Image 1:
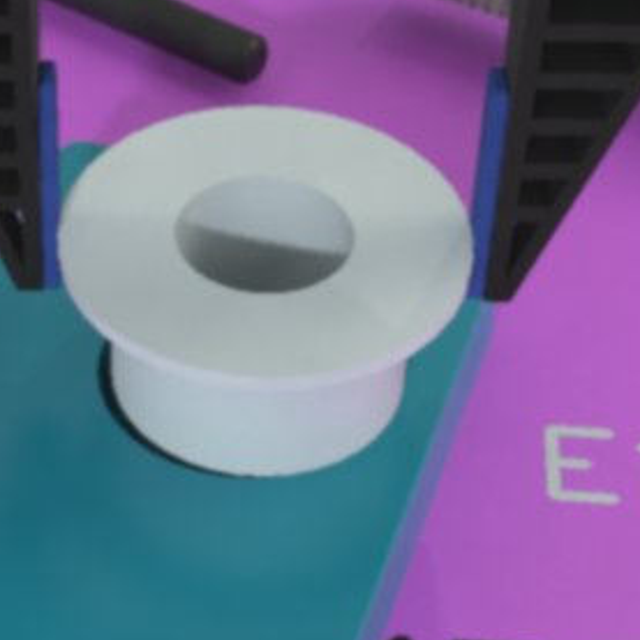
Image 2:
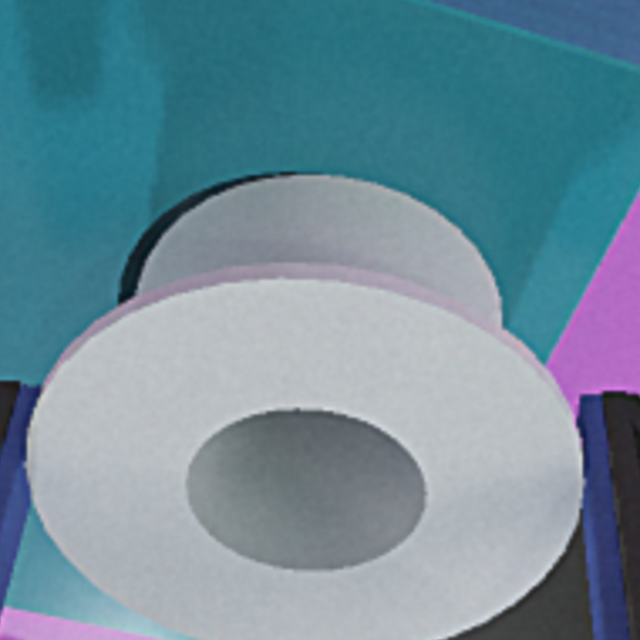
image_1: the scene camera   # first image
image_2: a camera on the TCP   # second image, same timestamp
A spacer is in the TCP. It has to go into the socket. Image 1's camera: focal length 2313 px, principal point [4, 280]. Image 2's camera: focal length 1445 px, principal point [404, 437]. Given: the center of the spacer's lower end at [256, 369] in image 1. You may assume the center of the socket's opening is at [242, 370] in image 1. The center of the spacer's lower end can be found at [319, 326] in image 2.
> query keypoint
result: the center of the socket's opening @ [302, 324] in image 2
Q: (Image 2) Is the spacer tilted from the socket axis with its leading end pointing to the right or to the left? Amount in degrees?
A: 0 deg
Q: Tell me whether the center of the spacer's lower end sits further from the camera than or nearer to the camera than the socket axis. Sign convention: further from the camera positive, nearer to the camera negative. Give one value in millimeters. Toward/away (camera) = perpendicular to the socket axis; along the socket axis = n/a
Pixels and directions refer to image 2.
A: -0.2
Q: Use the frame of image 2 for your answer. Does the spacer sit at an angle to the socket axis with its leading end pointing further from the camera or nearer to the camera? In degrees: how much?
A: 0 deg
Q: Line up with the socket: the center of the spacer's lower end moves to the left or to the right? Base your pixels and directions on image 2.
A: Left
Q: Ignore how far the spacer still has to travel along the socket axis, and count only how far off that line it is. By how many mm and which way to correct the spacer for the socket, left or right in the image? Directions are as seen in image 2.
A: 1.8 mm left
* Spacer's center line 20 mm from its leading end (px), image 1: [263, 251]
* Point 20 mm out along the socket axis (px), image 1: [247, 253]
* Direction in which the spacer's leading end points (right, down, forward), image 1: [0.04, 0.74, 0.67]
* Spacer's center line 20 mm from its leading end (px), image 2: [308, 470]
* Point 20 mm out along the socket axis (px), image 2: [288, 468]
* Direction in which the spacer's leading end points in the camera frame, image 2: [0.01, -0.71, 0.70]
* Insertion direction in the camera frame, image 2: [0.01, -0.71, 0.70]
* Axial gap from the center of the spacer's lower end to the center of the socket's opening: 0.2 mm
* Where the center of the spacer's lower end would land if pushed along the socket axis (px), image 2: [319, 324]
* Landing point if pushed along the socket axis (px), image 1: [256, 371]
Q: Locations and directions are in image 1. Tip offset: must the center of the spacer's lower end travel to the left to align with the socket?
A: Yes
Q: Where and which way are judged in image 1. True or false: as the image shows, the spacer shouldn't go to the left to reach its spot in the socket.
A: False
